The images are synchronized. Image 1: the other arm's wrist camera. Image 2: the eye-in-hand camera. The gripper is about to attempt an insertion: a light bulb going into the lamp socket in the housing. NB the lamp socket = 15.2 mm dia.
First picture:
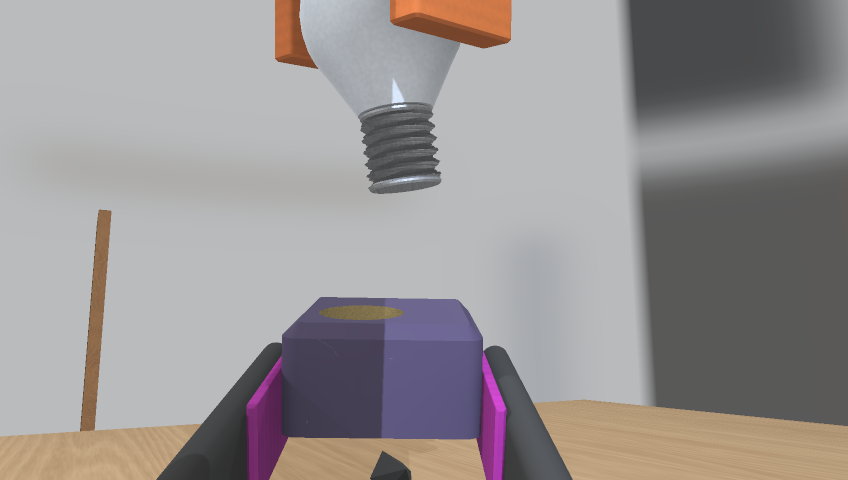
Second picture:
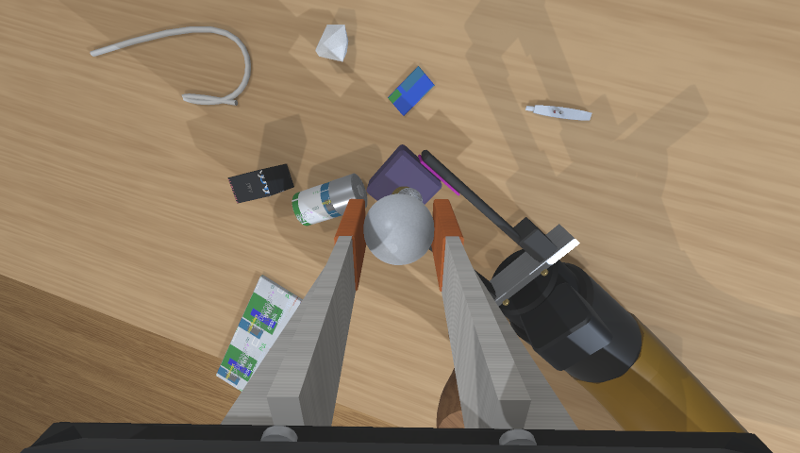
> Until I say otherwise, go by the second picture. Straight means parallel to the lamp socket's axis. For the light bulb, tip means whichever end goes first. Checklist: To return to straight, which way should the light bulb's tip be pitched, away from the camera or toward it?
The tip should be pitched 3° away from the camera.
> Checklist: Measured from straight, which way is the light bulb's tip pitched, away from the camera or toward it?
The tip is pitched 3° toward the camera.
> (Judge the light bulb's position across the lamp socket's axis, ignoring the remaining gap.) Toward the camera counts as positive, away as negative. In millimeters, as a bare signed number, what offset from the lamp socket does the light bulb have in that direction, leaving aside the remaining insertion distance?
7.6
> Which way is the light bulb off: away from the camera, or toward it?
toward
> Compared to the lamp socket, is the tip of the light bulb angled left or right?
Right.
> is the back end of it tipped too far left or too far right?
left
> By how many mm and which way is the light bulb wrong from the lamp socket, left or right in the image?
3.0 mm right
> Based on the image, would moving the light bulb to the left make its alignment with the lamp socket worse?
No
